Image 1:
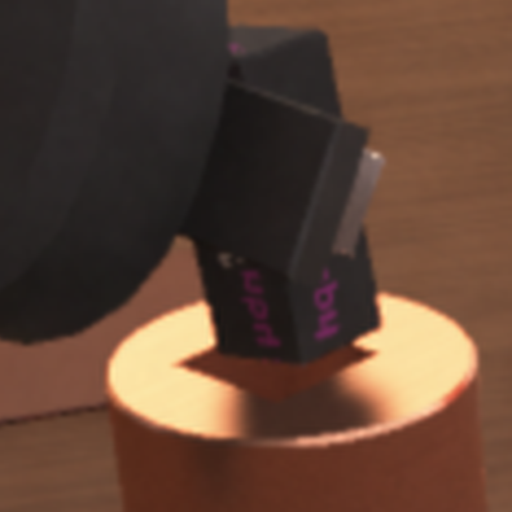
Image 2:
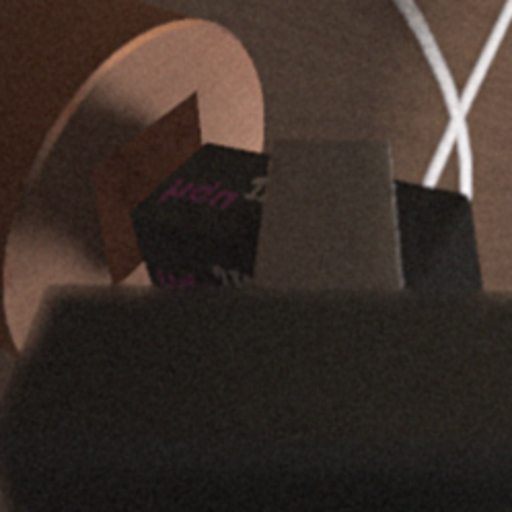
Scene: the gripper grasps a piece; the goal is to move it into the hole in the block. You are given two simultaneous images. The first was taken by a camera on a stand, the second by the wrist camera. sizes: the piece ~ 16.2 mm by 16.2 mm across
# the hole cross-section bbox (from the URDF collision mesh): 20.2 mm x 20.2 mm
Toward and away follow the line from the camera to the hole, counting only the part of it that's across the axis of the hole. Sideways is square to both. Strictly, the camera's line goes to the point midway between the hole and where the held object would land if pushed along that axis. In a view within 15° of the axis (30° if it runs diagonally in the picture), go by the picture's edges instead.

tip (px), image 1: (301, 343)
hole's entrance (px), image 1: (276, 358)
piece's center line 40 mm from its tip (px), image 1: (240, 52)
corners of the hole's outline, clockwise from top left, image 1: (171, 364), (276, 316), (381, 352), (277, 402)
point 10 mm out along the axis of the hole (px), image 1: (269, 291)
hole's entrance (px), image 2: (156, 187)
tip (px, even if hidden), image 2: (180, 222)
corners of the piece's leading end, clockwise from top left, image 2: (129, 213), (201, 147), (224, 230), (158, 302)
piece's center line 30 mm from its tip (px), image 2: (366, 273)
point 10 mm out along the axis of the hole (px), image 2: (212, 211)
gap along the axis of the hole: 4 mm
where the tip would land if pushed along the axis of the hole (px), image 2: (161, 214)
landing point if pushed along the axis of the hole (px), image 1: (304, 367)
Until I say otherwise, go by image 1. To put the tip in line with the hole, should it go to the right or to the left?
left
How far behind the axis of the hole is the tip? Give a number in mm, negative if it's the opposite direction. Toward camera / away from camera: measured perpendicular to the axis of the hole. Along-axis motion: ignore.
-3
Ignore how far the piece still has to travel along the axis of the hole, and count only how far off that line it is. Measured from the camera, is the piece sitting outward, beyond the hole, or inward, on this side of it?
Inward
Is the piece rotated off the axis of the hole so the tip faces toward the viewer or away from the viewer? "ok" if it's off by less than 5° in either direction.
toward
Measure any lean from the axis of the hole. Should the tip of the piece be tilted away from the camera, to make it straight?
Yes
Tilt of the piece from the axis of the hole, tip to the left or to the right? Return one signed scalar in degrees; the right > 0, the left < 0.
6
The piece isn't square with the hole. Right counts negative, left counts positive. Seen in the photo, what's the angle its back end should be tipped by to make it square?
-6°
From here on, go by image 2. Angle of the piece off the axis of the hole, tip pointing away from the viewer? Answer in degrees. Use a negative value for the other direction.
7
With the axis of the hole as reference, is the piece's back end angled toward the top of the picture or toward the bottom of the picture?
up
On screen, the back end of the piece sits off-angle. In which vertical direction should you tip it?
Down
